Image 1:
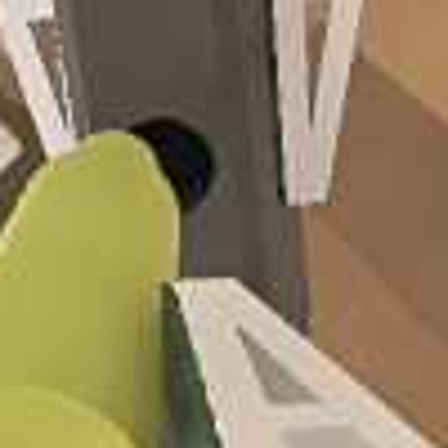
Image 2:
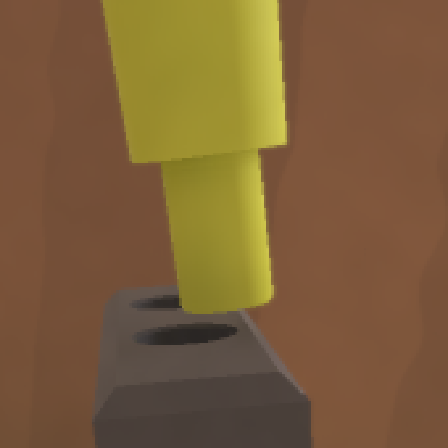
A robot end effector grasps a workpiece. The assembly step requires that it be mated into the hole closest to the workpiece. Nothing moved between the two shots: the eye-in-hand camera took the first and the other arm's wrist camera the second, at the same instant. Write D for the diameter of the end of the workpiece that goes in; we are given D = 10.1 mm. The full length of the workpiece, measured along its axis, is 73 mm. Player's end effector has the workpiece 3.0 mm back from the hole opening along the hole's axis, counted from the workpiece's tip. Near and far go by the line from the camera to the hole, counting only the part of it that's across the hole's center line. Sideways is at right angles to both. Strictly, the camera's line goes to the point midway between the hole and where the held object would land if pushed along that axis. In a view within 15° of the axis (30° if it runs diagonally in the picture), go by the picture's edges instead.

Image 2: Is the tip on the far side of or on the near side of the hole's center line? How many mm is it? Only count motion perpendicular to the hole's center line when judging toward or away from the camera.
0.6 mm to the near side
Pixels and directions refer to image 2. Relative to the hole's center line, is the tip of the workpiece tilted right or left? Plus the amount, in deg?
3° right
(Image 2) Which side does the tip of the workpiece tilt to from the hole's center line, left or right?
Right
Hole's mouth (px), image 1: (163, 169)
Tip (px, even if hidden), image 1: (114, 174)
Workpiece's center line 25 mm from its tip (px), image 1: (89, 257)
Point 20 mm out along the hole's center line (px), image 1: (139, 233)
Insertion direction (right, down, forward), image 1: [0.14, -0.44, 0.89]
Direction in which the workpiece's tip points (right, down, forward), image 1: [0.08, -0.44, 0.90]
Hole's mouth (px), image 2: (184, 333)
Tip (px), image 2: (227, 303)
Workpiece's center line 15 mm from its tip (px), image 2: (209, 156)
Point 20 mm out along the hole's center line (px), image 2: (167, 137)
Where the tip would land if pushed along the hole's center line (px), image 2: (229, 331)
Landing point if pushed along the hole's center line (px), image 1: (118, 166)
